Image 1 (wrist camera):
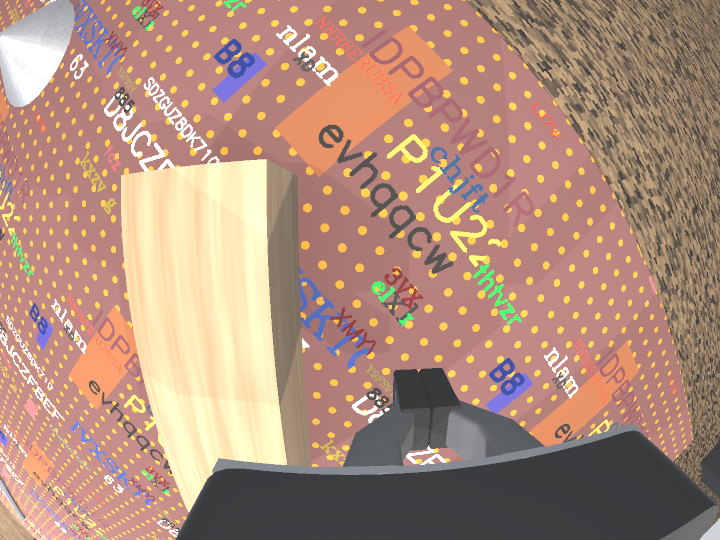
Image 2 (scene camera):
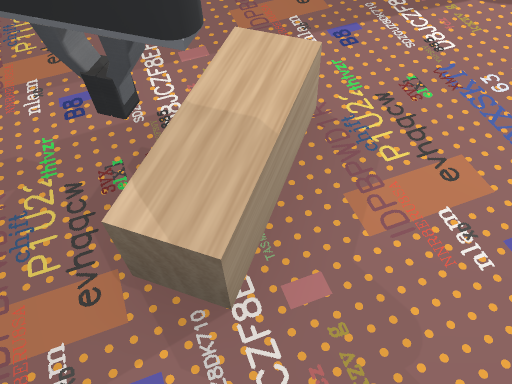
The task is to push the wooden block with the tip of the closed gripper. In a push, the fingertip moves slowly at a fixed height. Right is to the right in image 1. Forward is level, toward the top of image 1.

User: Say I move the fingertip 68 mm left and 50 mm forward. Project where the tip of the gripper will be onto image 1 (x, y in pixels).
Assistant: (237, 262)

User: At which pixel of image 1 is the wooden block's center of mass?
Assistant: (228, 359)

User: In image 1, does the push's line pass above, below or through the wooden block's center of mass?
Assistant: Above it

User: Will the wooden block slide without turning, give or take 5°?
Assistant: No

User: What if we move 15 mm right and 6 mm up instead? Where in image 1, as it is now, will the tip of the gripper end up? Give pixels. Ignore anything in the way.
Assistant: (458, 392)

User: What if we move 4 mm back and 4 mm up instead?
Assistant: (418, 401)

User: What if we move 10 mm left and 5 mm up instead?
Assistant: (392, 394)
